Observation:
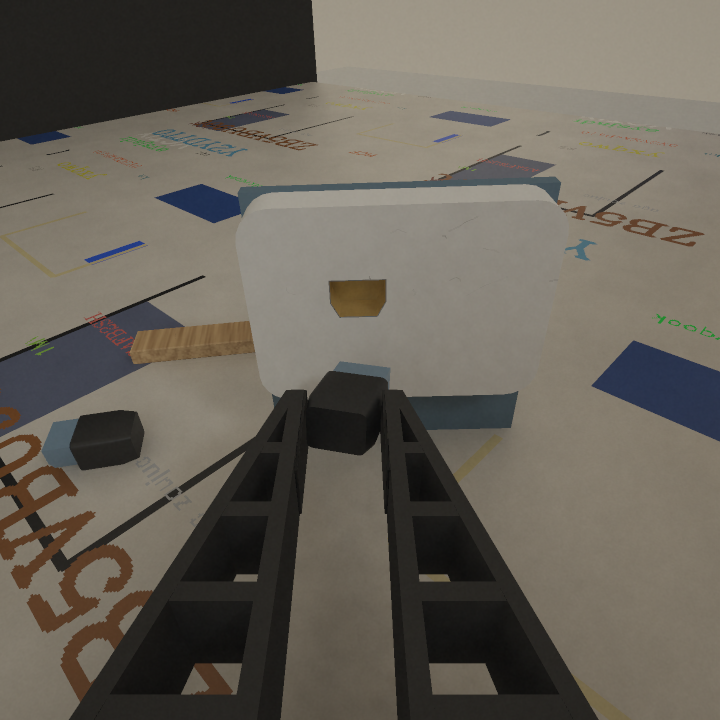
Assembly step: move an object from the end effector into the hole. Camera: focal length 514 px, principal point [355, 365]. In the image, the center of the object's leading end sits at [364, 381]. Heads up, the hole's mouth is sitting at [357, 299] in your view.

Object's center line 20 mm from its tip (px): [347, 410]
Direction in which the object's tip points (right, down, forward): [0.25, -0.38, 0.89]
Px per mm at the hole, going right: 3.3
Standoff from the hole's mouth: 13.2 mm
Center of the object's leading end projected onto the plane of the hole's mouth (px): [363, 356]

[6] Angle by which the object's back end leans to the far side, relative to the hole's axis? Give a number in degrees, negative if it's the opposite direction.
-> -14

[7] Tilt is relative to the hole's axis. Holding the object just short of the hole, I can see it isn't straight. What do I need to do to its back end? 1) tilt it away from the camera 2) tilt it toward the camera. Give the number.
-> 1

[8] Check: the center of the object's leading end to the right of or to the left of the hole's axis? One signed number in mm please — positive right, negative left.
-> 1.6

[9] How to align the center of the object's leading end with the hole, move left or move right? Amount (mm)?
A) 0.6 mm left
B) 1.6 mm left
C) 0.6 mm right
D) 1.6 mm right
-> B

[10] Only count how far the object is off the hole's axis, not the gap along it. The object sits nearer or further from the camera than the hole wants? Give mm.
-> Further, 21.5 mm.

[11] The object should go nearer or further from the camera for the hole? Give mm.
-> Nearer, 21.5 mm.

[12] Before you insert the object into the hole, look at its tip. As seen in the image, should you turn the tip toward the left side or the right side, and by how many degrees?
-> The left side, 14 degrees

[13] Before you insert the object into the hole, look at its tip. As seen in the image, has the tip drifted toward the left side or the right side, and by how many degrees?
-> The right side, 14 degrees

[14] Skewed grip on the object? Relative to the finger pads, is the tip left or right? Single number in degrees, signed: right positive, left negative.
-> 14
